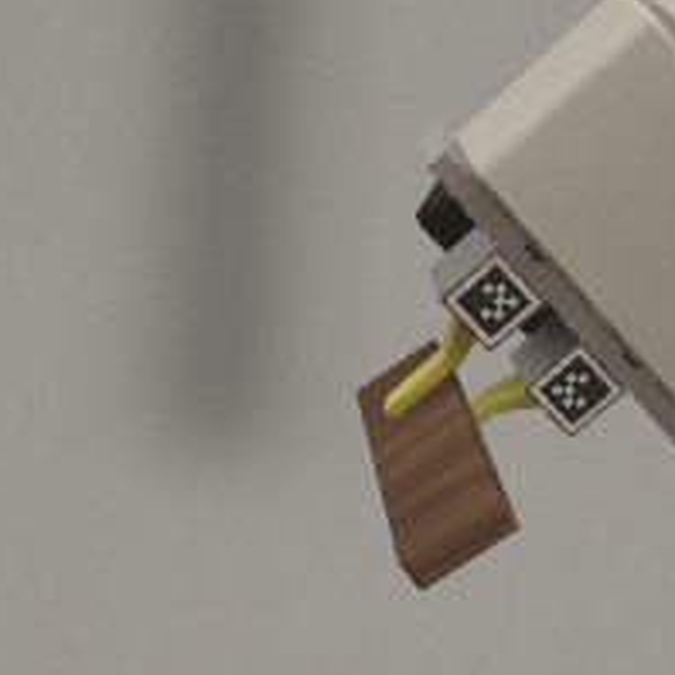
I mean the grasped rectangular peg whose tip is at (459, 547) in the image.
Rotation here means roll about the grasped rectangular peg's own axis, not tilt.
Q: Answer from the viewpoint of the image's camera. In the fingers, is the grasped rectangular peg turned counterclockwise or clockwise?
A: clockwise
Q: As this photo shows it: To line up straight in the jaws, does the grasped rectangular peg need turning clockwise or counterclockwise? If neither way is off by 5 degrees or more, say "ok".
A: counterclockwise
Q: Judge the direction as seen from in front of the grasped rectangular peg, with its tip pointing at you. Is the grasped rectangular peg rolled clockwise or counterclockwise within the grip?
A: clockwise
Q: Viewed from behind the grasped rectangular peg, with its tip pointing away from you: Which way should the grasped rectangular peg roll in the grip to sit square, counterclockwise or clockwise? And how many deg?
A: 8 degrees clockwise
